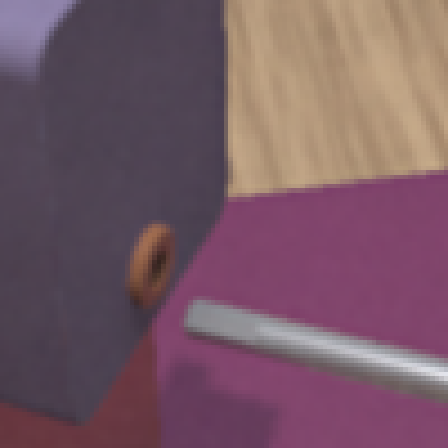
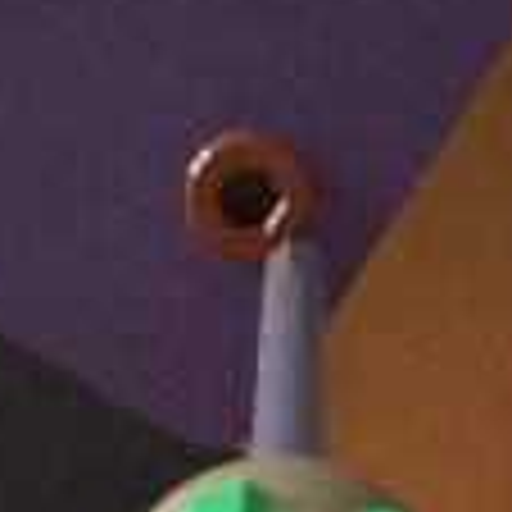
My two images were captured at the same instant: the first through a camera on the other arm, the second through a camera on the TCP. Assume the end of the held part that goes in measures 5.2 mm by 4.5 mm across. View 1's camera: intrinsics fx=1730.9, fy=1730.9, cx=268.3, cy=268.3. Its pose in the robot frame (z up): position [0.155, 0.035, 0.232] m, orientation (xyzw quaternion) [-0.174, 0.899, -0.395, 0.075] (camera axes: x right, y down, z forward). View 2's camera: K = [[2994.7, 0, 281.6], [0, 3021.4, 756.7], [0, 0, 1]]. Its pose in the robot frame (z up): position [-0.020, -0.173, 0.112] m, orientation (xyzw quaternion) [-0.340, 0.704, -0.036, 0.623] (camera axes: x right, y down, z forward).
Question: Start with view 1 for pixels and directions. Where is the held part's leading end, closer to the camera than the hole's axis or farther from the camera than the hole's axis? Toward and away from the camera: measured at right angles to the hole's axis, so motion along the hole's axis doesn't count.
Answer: Farther
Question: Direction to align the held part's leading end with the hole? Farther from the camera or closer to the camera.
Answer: Closer
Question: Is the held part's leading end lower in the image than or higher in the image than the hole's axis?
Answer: Lower
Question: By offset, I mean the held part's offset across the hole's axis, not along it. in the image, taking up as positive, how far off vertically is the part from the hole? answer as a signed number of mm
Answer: -5 mm
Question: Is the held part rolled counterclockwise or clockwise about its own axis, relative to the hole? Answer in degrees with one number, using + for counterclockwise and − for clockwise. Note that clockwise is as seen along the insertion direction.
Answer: -18
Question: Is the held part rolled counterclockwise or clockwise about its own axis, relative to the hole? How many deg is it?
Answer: Clockwise, 18°
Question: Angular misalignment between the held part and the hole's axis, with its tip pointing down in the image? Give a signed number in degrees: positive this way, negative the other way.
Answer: 2
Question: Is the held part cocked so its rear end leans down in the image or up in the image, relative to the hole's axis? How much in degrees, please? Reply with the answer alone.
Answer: Up, 2°
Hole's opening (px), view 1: (159, 268)
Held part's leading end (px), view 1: (190, 318)
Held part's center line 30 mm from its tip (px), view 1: (410, 373)
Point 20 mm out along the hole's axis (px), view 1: (303, 308)
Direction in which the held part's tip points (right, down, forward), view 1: [-0.94, -0.22, 0.27]
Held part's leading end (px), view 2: (296, 267)
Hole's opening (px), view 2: (249, 199)
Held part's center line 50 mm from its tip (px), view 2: (289, 456)
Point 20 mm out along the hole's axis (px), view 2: (245, 268)
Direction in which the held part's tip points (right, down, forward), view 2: [0.01, -0.41, 0.91]
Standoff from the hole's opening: 5 mm
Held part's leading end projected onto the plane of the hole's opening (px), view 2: (296, 250)
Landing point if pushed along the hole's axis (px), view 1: (156, 308)
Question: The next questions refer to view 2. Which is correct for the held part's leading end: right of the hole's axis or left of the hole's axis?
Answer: Right
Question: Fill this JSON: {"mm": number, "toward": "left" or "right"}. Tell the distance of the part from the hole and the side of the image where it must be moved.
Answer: {"mm": 4, "toward": "left"}
